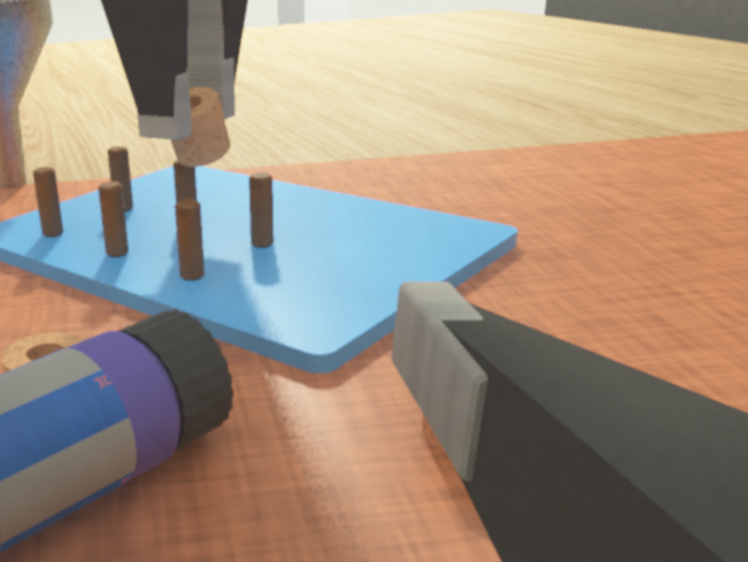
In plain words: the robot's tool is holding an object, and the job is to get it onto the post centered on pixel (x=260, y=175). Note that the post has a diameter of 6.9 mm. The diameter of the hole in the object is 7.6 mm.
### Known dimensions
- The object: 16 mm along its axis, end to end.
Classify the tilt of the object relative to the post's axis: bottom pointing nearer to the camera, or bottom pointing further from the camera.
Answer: Further
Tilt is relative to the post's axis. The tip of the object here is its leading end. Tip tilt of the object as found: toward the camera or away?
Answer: As found, the tip is tilted 18° away from the camera.
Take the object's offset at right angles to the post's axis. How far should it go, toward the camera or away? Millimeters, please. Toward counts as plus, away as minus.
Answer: +18.7 mm
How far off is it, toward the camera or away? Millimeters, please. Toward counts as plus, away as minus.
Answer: -18.7 mm
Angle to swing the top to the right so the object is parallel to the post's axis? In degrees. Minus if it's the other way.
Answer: 11
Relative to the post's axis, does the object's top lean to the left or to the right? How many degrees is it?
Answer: Left, 11 deg
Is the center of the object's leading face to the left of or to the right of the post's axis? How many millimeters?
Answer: Left, 16.5 mm
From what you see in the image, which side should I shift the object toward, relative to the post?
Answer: The right
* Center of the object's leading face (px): (203, 150)
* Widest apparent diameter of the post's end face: 19 px
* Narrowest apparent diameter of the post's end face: 5 px
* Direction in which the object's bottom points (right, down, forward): [0.23, 0.69, 0.69]
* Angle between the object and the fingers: 21 deg
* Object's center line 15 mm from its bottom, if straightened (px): (200, 100)
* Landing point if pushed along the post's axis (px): (204, 160)
